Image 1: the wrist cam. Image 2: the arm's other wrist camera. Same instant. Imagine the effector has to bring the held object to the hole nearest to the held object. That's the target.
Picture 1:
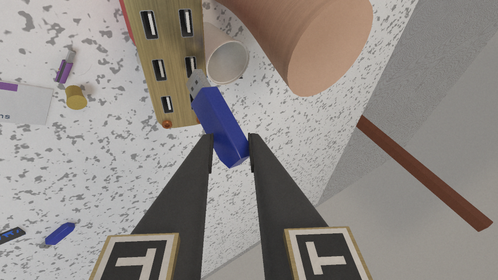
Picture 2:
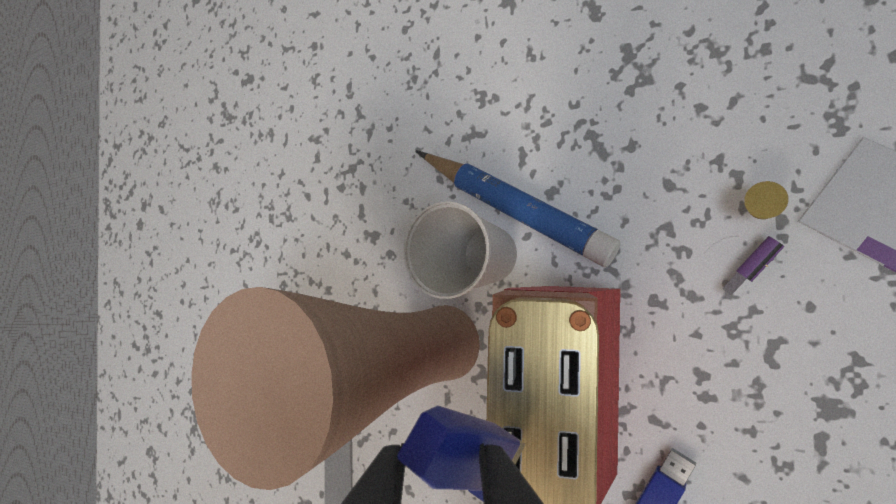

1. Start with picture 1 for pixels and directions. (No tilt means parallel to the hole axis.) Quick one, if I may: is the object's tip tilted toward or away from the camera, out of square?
Toward
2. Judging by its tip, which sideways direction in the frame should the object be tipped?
Right
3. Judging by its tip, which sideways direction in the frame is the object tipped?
Left
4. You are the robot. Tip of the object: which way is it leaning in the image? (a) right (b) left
b
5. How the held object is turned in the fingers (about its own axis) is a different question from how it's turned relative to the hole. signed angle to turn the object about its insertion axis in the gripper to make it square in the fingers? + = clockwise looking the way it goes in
-34°
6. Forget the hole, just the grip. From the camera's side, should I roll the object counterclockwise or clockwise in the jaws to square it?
counterclockwise
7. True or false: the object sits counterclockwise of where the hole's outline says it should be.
False.
